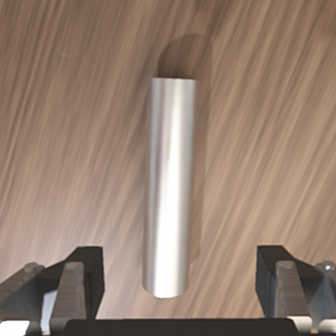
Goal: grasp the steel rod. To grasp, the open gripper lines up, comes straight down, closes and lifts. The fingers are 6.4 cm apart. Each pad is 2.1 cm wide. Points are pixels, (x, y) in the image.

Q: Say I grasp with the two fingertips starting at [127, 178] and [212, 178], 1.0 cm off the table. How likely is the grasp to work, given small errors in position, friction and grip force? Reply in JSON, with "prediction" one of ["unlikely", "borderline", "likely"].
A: {"prediction": "likely"}
